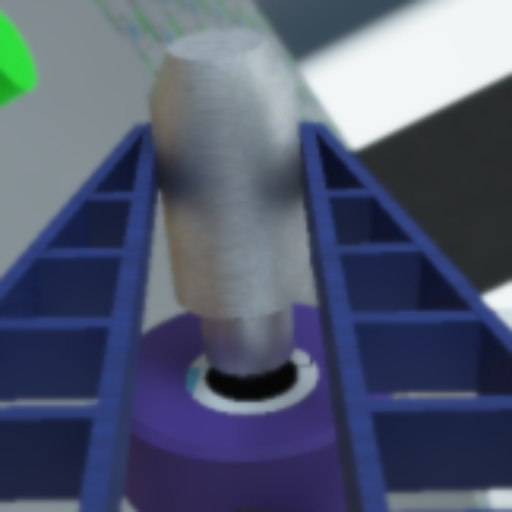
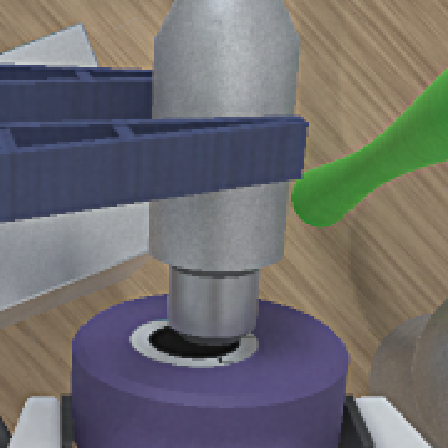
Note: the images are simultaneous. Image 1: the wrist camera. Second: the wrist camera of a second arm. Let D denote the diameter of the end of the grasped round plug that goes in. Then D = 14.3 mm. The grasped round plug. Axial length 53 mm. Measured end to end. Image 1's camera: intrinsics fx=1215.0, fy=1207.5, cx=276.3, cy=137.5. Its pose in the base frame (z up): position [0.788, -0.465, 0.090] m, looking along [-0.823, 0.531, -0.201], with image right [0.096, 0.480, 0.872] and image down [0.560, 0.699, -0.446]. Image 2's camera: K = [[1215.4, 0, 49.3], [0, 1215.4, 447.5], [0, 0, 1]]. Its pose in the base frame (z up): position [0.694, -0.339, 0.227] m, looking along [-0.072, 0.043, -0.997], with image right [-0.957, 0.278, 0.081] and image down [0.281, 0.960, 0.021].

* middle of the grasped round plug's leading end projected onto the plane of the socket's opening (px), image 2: (210, 339)
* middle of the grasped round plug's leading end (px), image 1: (251, 360)

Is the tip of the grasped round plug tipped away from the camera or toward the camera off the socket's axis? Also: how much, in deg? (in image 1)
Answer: 0 degrees
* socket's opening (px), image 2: (194, 340)
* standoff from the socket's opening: 0.9 mm
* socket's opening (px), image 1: (252, 375)
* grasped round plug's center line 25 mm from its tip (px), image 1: (235, 220)
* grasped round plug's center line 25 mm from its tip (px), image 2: (219, 182)

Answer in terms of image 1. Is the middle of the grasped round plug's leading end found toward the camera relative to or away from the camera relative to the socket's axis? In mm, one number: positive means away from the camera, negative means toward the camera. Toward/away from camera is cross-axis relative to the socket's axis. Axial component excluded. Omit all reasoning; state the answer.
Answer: 2.8

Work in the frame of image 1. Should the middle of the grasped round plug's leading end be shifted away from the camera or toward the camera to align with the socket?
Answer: toward
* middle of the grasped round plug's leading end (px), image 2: (211, 334)

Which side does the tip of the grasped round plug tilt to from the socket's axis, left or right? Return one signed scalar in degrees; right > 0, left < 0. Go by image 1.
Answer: 3

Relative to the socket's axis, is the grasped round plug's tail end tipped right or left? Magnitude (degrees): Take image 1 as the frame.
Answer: left, 3 degrees
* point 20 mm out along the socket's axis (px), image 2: (201, 222)
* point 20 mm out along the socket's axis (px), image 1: (245, 262)
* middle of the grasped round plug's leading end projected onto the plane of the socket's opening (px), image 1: (251, 365)
